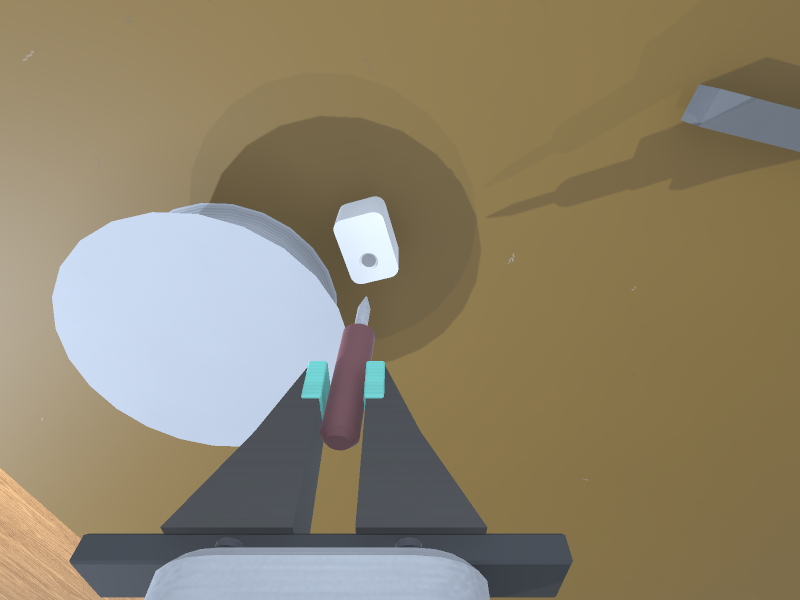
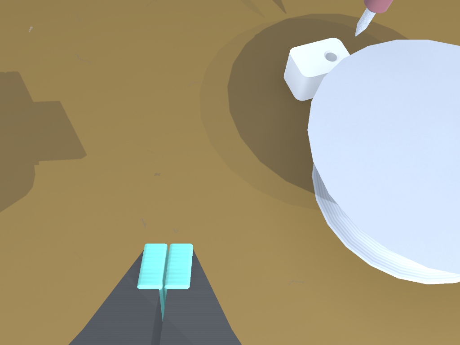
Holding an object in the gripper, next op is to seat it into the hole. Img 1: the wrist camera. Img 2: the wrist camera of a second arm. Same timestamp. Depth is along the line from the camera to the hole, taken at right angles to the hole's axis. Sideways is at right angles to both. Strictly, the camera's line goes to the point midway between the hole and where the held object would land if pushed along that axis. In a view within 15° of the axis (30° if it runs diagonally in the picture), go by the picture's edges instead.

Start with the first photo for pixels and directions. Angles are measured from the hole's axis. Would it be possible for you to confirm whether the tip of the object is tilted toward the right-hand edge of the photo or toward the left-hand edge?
It is tilted toward the right-hand edge.
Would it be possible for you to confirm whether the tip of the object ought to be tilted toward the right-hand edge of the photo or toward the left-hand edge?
It ought to be tilted toward the left-hand edge.
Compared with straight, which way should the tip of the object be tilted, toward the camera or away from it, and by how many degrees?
Away from the camera, 8.0°
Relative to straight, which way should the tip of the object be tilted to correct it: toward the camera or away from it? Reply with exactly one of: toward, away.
away
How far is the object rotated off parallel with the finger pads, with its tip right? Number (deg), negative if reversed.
3.9
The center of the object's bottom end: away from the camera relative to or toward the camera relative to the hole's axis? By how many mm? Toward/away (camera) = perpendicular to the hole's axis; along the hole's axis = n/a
Away, 8.1 mm
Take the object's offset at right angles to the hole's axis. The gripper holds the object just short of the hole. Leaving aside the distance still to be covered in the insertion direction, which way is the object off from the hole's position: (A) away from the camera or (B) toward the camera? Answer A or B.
A
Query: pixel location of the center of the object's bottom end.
(366, 297)
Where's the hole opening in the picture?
(368, 261)
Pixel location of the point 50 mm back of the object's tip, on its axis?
(345, 405)
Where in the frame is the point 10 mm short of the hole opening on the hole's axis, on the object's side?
(366, 273)
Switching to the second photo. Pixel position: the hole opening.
(331, 55)
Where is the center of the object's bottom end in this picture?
(355, 35)
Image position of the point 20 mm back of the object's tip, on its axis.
(374, 4)
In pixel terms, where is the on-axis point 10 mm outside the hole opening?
(336, 41)
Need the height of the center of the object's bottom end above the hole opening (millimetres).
13.4 mm
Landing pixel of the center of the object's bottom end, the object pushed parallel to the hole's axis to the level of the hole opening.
(348, 55)
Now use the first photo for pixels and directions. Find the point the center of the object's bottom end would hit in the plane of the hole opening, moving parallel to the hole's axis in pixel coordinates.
(368, 279)
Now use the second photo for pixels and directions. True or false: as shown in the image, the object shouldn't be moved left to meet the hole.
False
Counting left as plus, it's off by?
-7.4 mm
